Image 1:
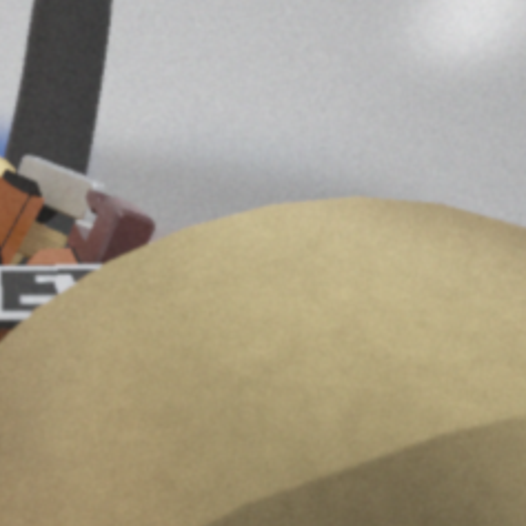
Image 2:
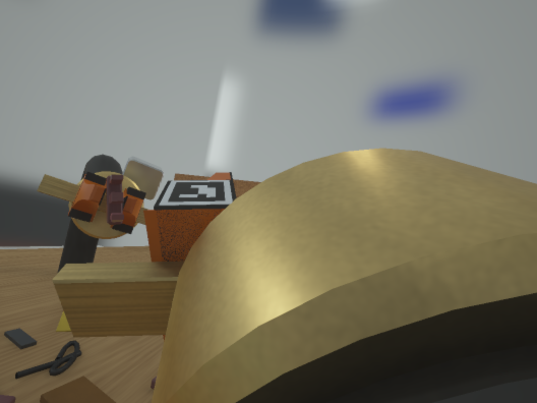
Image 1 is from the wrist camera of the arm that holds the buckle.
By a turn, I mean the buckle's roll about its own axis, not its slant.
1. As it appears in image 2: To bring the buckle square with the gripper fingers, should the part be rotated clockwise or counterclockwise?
Clockwise

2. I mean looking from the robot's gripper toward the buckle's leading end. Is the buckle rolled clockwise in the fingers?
Yes

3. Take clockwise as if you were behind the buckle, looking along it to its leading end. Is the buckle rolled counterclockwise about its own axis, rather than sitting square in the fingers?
No

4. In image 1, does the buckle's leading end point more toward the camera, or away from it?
Away

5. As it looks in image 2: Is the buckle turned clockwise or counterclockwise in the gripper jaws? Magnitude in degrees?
Counterclockwise, 21°
